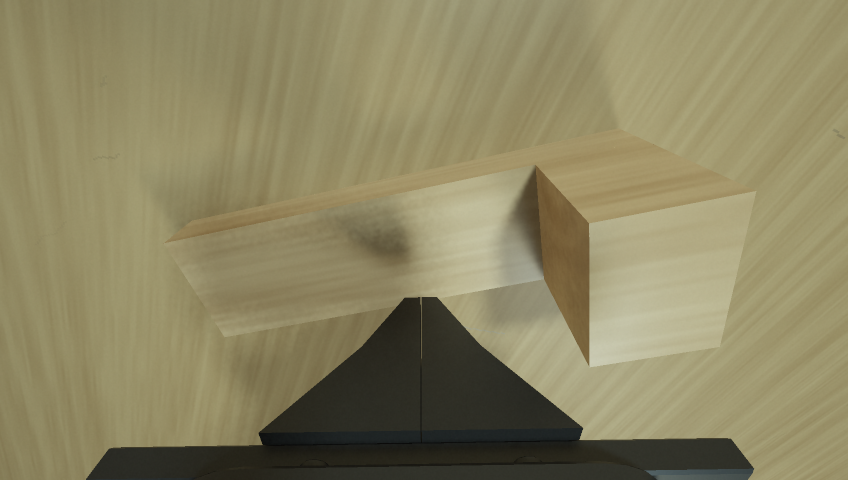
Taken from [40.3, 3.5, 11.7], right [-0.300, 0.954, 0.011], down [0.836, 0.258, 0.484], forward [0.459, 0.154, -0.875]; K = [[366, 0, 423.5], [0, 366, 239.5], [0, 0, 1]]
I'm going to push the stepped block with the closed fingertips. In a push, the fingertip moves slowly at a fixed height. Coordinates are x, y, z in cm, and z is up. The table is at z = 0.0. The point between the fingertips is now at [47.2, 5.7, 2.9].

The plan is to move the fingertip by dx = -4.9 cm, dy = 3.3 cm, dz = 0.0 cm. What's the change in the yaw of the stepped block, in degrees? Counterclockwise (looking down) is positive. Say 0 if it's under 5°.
0

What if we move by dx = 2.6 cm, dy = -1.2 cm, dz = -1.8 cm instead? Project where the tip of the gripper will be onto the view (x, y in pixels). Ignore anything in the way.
[370, 320]

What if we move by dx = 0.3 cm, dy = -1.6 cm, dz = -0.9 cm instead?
[371, 284]

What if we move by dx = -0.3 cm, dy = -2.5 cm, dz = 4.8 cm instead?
[289, 436]

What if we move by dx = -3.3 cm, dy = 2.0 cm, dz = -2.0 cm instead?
[511, 203]

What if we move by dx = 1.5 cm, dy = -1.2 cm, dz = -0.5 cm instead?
[372, 321]

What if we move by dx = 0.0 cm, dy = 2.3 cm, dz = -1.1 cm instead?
[485, 300]
